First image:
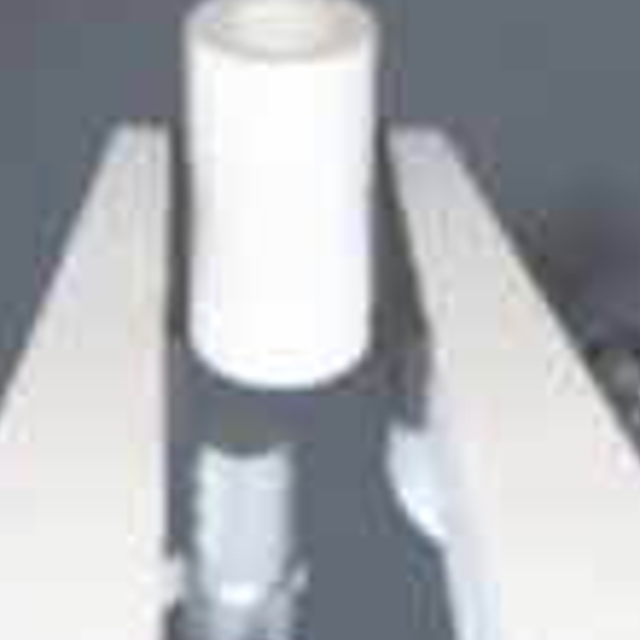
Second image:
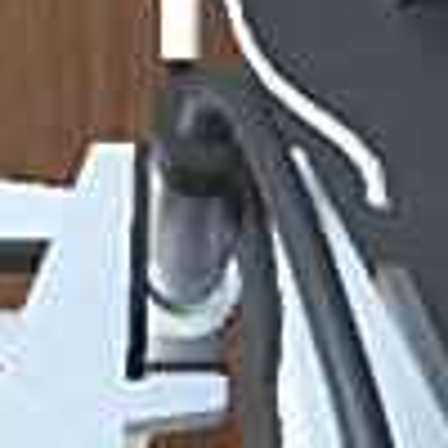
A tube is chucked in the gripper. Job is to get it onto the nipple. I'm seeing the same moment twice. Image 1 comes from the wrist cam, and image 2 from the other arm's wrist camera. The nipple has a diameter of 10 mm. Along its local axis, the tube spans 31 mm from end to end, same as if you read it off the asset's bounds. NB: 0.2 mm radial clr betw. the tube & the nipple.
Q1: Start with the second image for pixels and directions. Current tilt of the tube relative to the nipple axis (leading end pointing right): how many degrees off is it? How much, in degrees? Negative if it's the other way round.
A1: 0
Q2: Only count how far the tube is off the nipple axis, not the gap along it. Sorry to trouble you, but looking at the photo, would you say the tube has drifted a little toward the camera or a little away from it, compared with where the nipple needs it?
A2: away
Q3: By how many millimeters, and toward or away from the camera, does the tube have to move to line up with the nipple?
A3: 3.1 mm toward the camera.
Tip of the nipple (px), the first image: [243, 433]
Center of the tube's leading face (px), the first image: [279, 332]
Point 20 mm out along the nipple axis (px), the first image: [247, 247]
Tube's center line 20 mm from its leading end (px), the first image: [280, 139]
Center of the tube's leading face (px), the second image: [183, 280]
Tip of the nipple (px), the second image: [186, 275]
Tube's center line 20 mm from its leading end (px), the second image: [176, 327]
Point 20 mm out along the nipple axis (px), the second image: [180, 322]
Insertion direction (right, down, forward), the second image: [0.01, -0.54, -0.84]
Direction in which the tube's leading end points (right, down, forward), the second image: [0.02, -0.56, -0.83]
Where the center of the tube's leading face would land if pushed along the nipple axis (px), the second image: [186, 252]
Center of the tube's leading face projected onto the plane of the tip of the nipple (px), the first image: [276, 433]
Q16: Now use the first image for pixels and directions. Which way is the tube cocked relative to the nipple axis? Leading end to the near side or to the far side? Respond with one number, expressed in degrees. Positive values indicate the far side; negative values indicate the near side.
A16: +1
